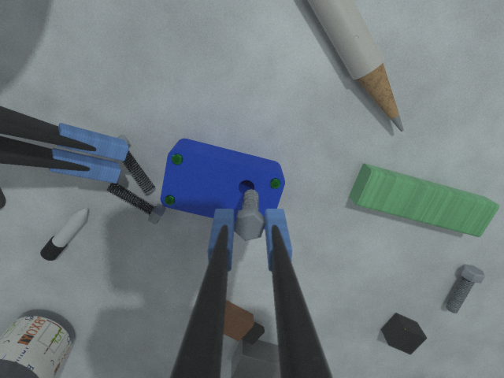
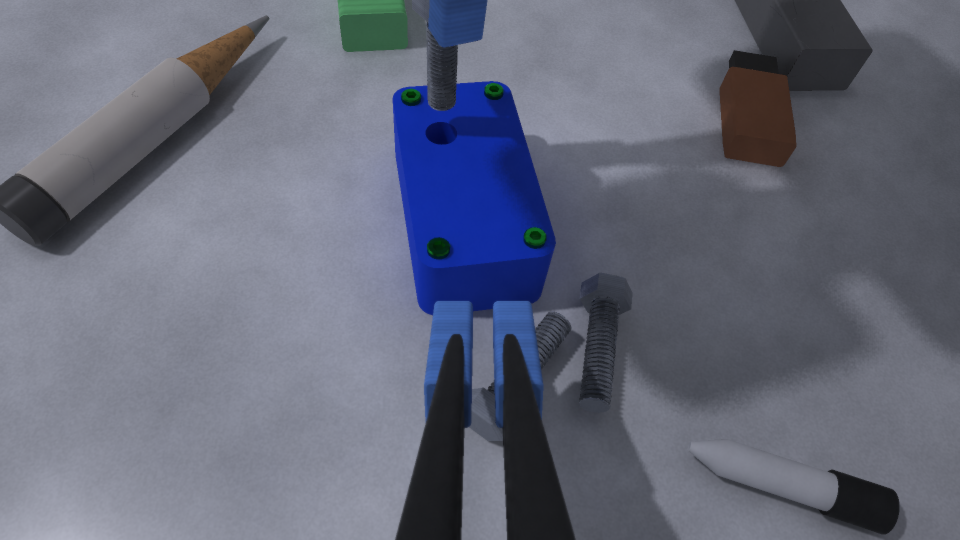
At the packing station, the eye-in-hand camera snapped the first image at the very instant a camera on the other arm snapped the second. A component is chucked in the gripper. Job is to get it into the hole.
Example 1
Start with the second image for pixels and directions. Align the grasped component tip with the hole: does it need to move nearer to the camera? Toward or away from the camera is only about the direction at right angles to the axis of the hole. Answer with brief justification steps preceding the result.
The second image: tip at (441, 101), hole at (441, 133)
The first image: tip at (251, 195), hole at (246, 187)
Let g be the gap along the axis, d the offset away from the second image's camera, and s the offset to the right in the second image
s ≈ -0.2 mm
In the second image it looks 8.6 mm out along the axis: 0.71 g + 0.7 d = 8.6
In the first image it looks 2.6 mm across the axis (right is positive): 0.92 d - 0.4 s = 2.6
Solving: g = 9.4 mm, d = 2.7 mm
Answer: yes

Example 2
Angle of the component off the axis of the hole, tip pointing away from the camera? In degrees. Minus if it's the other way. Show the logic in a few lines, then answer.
If it were straight, the component would be seen about 48° from end-on
It's seen about 45° from end-on
Its tail end leans 48 - 45 = 3° nearer to the camera, so its tip points further from the camera
Answer: 3
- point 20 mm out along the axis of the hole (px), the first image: (246, 202)
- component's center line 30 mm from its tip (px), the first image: (249, 220)
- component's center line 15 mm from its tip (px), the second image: (442, 58)
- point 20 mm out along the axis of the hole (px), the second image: (443, 77)
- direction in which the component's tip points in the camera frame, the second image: [-0.06, 0.52, 0.85]
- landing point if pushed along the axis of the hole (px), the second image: (441, 126)
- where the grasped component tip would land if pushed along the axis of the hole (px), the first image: (251, 189)

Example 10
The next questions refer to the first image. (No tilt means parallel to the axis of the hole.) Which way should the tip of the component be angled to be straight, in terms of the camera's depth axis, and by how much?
Toward the camera, 2°

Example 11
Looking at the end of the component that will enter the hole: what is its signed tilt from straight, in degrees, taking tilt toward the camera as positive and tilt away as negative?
-2°
